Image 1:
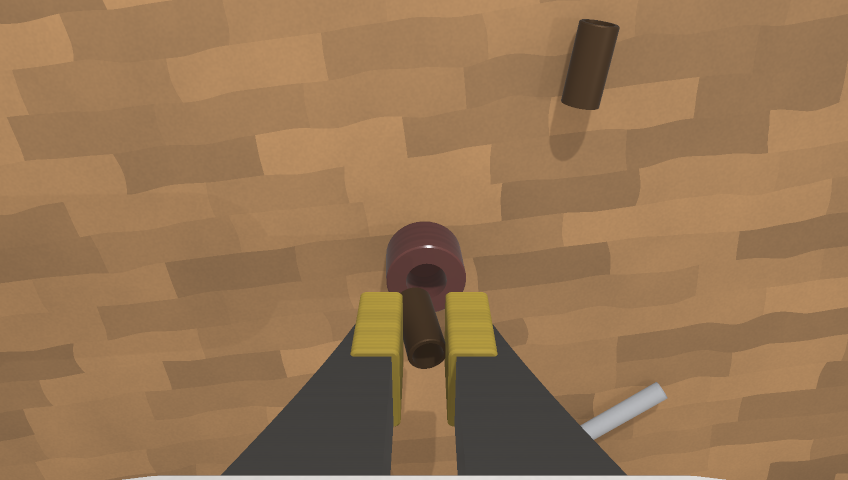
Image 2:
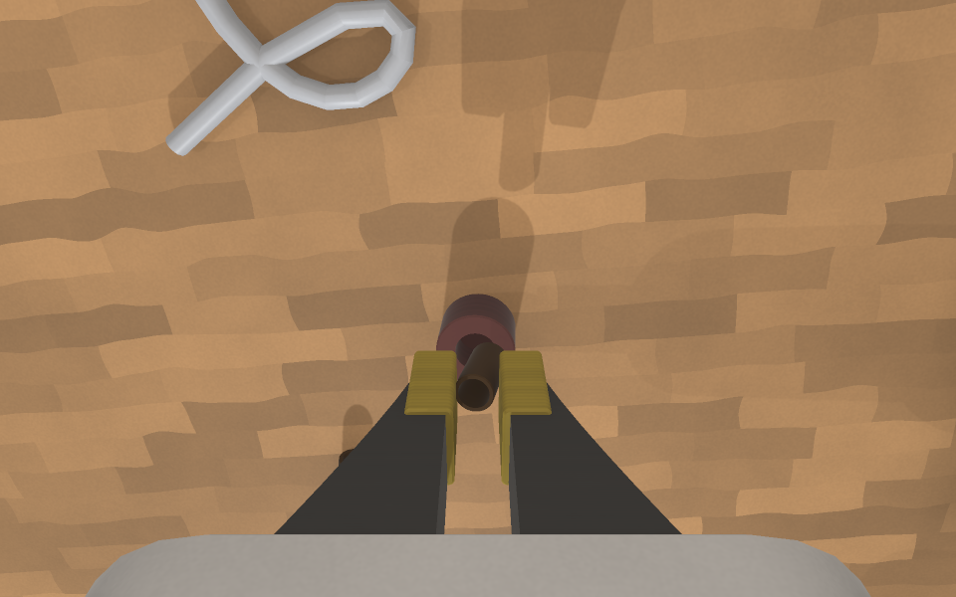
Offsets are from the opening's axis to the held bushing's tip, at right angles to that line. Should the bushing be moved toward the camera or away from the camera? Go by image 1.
toward the camera

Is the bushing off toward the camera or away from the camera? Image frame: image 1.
away from the camera

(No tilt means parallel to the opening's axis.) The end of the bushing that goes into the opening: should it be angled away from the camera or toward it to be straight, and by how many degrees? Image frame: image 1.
Away from the camera, 6°

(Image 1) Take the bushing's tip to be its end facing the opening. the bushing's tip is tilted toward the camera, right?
yes

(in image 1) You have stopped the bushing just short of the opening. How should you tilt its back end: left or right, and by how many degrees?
Left, 8°

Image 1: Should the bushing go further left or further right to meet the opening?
right
